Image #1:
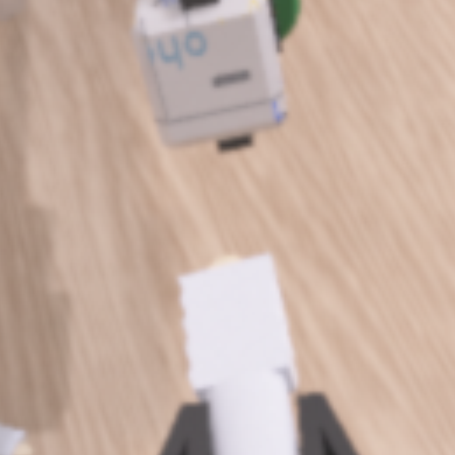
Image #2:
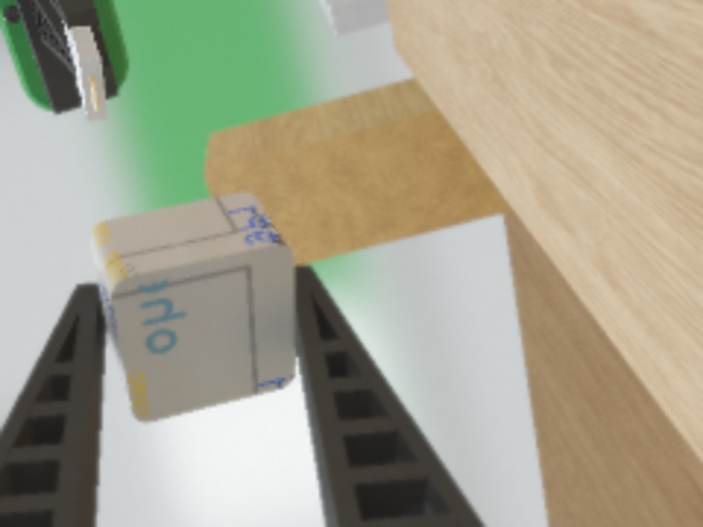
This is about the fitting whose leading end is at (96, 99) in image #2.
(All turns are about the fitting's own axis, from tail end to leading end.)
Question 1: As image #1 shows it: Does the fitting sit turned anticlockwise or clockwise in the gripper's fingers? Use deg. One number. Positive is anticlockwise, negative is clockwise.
9
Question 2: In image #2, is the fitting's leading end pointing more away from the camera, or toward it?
toward
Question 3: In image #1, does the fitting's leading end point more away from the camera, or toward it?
away
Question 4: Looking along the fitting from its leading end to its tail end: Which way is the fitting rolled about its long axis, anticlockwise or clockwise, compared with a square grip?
clockwise
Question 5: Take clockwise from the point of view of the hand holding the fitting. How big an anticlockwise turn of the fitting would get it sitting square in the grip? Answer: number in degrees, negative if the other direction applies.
-9
